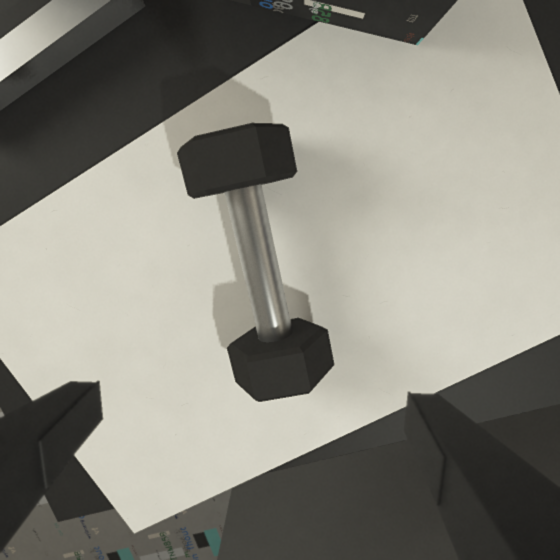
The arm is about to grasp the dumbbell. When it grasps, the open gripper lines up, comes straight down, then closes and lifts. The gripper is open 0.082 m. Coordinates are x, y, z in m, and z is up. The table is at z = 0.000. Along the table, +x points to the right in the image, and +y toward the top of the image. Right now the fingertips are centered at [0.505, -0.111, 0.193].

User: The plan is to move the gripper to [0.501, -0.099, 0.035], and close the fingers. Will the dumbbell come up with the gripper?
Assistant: No.
